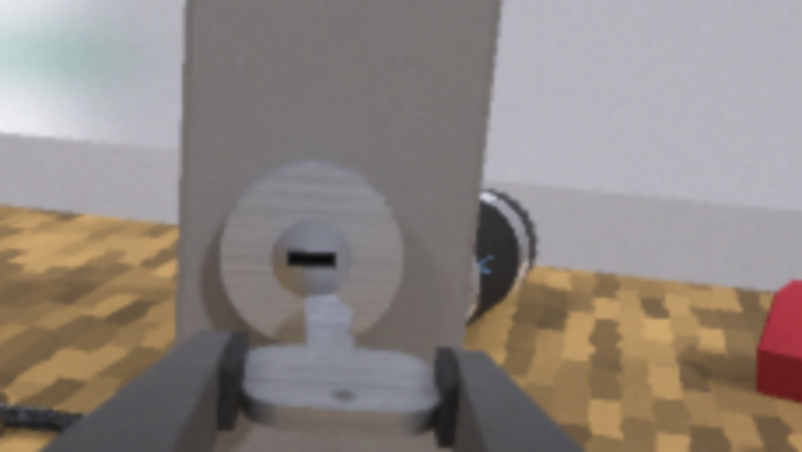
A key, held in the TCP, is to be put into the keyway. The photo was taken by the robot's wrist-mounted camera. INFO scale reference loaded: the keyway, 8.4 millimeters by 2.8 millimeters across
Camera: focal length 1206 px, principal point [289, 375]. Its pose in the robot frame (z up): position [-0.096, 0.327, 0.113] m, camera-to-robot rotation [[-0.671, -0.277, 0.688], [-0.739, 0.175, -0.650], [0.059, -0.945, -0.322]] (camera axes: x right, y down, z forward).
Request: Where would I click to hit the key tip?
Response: [328, 300]
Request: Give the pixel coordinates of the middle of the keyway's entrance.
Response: [311, 259]
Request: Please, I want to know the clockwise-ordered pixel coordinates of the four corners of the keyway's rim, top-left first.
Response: [288, 250], [336, 253], [335, 269], [287, 266]
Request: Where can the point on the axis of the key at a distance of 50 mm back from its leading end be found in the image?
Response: [340, 400]
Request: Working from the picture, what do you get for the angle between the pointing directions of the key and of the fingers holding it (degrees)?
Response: 3.6°
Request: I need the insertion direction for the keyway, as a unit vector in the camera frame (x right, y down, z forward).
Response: [0.00, -0.32, 0.95]
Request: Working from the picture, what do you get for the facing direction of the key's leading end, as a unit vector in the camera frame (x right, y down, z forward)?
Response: [0.00, -0.32, 0.95]
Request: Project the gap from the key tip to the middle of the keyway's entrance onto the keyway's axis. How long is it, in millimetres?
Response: Unclear from nearly end-on: roughly 0 to 17 mm. A look from the side would help.
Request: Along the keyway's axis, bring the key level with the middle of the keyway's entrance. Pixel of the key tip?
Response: [328, 295]
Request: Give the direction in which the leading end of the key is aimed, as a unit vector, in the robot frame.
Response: [0.74, -0.67, 0.00]
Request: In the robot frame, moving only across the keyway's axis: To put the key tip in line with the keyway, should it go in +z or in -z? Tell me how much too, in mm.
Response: +z, 6.2 mm
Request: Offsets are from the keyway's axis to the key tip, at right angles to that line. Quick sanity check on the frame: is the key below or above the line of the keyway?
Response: Below
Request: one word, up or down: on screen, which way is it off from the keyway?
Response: down
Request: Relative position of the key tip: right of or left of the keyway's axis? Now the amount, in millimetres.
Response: Right, 2.9 mm
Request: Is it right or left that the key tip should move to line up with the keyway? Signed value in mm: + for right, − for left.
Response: -2.9
